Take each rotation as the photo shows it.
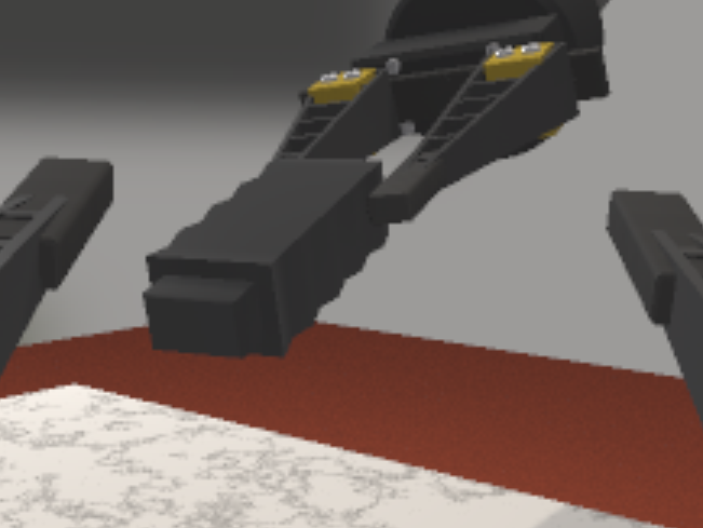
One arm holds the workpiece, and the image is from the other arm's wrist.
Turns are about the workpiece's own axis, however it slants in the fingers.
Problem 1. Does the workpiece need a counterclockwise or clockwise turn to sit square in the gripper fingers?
Counterclockwise
